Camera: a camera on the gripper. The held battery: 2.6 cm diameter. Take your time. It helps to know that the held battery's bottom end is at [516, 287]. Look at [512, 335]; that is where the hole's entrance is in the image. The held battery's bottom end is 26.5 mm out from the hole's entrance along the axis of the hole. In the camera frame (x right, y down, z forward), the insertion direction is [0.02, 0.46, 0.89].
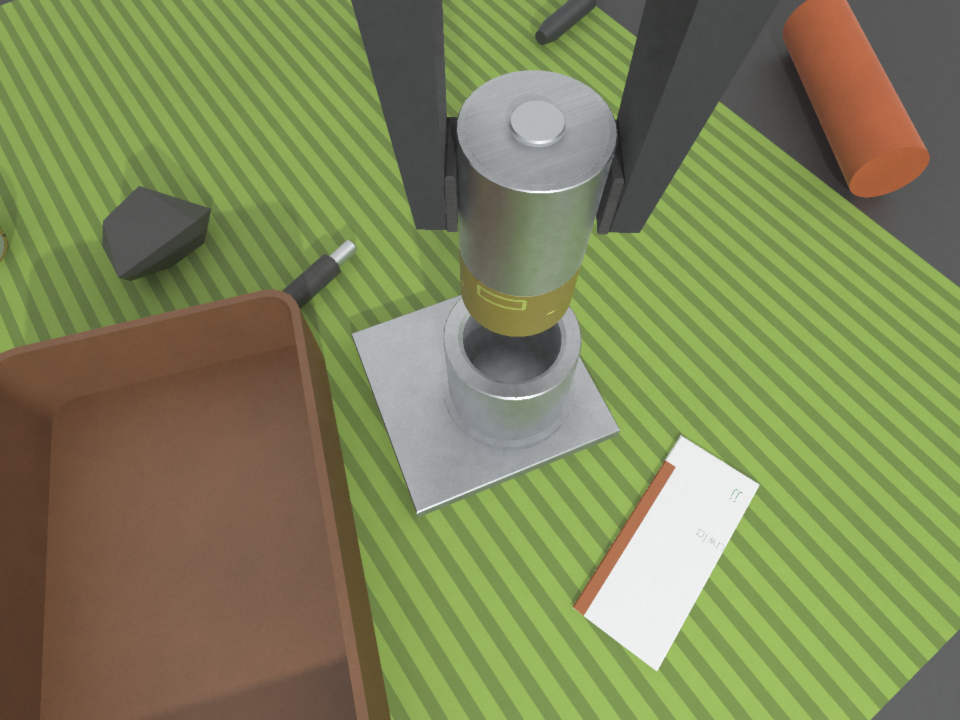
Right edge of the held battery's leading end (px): [572, 291]
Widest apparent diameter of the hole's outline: 99 px
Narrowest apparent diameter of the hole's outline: 86 px
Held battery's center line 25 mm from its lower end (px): [524, 221]
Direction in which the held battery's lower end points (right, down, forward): [-0.01, 0.42, 0.91]
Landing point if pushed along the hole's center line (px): [512, 342]
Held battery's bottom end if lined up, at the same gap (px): [516, 280]
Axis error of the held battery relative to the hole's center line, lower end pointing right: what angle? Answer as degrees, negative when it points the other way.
-2
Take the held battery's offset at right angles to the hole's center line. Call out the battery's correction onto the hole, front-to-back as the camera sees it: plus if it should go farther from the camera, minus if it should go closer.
+2.1 mm
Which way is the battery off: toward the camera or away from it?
Toward the camera, 2.1 mm.
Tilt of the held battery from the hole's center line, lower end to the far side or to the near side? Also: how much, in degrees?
3° to the far side
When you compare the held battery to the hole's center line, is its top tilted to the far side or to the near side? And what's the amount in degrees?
3° to the near side
